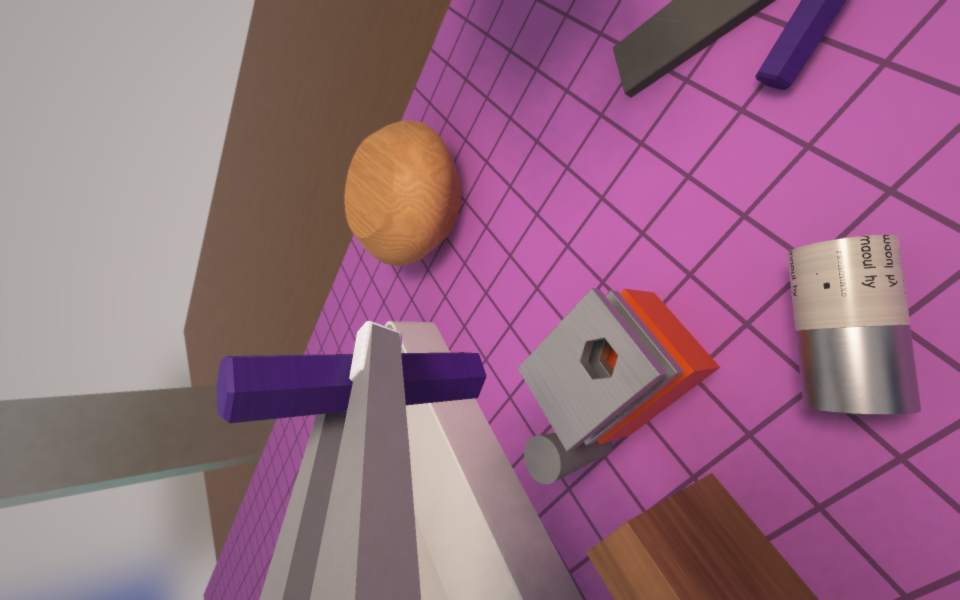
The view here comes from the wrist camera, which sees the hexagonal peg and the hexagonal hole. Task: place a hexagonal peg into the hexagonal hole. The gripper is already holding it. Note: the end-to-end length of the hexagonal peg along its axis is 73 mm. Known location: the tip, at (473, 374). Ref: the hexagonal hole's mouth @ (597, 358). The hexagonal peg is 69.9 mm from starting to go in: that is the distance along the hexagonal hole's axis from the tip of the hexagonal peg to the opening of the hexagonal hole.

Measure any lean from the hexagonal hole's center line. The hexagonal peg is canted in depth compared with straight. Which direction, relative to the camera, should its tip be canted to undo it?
Away from the camera

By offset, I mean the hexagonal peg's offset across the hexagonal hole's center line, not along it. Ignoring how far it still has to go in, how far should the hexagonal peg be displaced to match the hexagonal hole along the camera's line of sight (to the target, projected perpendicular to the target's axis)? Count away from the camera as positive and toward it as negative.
-3.5 mm

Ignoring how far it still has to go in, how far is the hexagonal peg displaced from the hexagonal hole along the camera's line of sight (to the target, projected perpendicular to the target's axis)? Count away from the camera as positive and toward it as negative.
+3.5 mm

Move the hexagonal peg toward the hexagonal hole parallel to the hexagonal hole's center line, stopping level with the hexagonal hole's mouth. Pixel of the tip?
(591, 364)

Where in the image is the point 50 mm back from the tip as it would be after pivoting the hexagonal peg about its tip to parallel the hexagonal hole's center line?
(327, 387)

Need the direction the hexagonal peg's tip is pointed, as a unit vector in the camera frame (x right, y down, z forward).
[0.77, 0.05, 0.64]

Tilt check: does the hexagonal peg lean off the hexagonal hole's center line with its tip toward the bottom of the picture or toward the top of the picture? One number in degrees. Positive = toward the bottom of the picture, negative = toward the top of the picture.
1

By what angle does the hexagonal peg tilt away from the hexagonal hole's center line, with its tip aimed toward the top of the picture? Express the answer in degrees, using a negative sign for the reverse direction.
-1

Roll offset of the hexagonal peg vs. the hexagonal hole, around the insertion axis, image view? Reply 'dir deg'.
cw 10

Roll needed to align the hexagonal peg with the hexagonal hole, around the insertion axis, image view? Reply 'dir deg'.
ccw 10

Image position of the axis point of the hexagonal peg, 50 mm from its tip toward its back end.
(322, 383)
